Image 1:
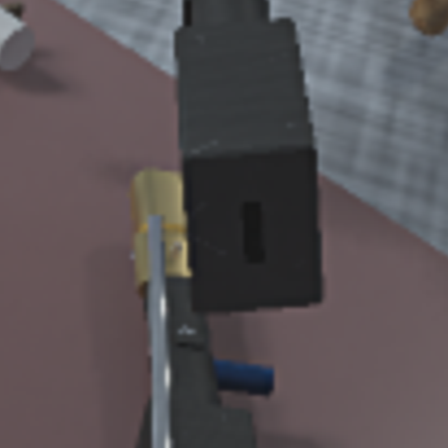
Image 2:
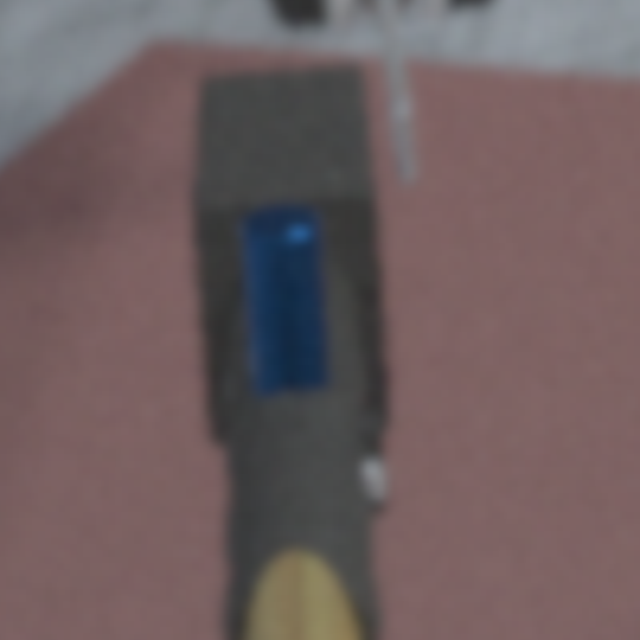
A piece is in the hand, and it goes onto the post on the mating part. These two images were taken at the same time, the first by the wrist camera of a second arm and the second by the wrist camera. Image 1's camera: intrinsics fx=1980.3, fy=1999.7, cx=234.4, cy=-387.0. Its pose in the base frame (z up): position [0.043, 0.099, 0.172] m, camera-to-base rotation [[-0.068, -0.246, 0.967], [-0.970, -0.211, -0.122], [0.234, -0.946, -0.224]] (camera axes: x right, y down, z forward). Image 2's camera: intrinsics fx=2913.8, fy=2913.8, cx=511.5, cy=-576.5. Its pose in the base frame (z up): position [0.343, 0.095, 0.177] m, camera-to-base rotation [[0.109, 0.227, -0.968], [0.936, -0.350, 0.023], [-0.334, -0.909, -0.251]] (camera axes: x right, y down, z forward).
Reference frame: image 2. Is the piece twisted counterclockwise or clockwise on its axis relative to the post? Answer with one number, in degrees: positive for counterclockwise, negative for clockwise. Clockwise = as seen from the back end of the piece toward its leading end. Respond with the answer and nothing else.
-2
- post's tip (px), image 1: (156, 242)
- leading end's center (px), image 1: (253, 233)
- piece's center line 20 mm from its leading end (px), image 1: (238, 92)
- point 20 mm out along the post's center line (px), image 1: (152, 99)
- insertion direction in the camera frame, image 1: [0.05, 0.30, -0.95]
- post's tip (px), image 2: (404, 149)
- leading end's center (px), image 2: (288, 174)
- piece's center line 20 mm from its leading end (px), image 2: (293, 328)
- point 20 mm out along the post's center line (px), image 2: (423, 298)
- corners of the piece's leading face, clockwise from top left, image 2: (196, 73), (364, 59), (378, 274), (212, 289)
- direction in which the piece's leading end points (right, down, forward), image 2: [-0.09, -0.17, 0.98]
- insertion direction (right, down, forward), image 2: [-0.09, -0.17, 0.98]
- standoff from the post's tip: 1.0 mm
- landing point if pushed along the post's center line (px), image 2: (288, 167)
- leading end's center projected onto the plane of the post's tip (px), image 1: (254, 241)
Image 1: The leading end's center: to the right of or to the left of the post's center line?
right
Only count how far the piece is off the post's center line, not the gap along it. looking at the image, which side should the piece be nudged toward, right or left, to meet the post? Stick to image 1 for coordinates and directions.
left
